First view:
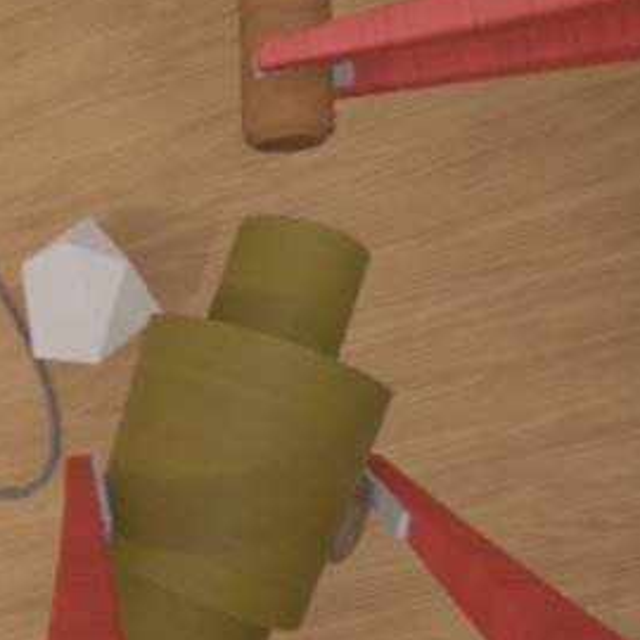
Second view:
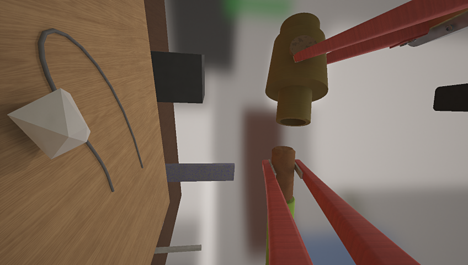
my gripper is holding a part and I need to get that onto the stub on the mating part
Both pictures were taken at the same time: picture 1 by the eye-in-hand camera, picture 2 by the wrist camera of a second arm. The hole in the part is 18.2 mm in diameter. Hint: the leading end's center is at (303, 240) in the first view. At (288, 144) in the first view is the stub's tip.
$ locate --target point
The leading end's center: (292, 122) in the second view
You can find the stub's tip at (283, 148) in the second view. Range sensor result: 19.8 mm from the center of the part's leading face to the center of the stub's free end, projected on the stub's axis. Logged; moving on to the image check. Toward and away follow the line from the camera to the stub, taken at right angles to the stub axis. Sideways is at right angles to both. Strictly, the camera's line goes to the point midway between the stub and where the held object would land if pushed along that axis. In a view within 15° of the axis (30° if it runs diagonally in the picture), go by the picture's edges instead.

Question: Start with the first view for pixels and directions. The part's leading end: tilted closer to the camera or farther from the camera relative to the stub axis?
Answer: farther

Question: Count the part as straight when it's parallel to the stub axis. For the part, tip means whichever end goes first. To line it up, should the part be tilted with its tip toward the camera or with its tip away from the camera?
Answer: Tilt it 12° with its tip toward the camera.

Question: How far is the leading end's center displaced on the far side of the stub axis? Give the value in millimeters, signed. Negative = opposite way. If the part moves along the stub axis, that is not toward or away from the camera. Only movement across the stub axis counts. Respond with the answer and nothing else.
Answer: -5.1

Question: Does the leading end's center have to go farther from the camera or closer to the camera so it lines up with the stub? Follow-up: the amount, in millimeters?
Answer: farther, 5.1 mm

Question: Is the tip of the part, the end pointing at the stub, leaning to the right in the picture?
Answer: Yes

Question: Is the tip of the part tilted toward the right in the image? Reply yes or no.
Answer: yes
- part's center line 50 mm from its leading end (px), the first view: (217, 495)
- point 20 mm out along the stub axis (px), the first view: (291, 245)
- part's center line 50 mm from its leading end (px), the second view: (297, 61)
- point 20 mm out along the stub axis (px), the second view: (284, 121)
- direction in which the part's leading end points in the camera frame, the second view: [-0.13, 0.97, -0.19]
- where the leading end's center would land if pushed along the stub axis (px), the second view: (291, 148)
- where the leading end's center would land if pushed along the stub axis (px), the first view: (299, 137)
